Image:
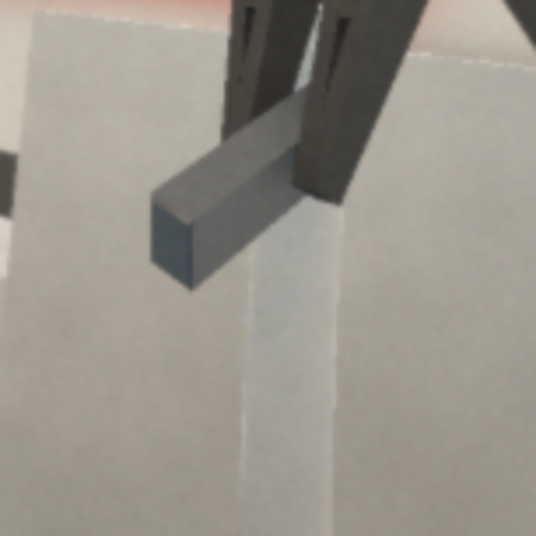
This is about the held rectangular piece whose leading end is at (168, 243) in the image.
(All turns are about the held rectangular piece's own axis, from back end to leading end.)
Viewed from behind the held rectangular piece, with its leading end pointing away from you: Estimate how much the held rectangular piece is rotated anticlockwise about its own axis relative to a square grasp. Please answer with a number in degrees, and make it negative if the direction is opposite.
16
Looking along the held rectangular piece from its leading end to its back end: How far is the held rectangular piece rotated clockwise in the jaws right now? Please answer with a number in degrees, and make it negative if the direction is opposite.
16
